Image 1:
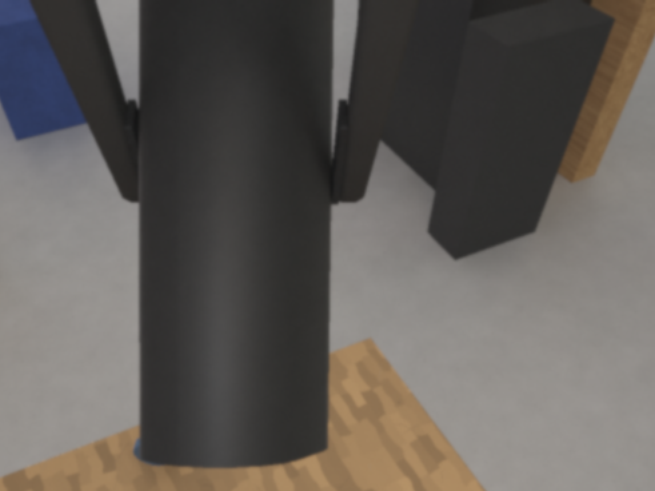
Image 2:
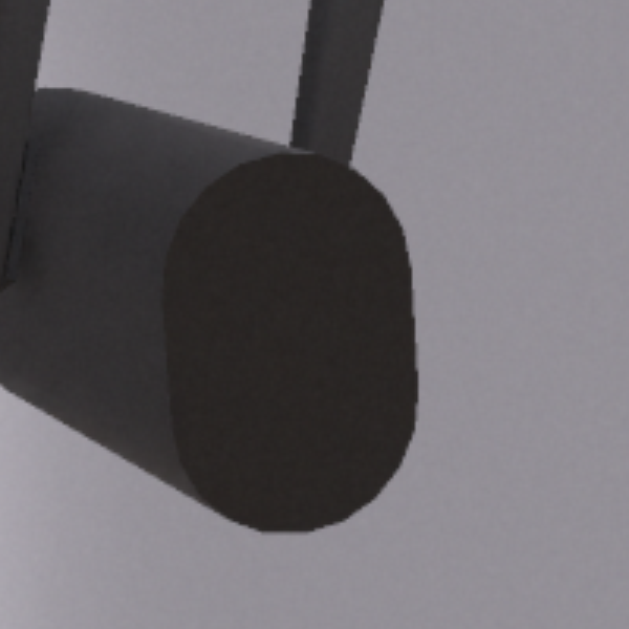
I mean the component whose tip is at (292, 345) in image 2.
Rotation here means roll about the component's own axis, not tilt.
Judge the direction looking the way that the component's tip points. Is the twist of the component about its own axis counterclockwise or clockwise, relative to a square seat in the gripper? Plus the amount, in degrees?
23° clockwise
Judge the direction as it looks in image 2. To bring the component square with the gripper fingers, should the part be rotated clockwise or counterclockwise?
clockwise
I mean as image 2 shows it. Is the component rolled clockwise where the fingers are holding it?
no
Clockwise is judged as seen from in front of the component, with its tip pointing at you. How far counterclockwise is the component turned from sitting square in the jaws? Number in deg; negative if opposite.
23
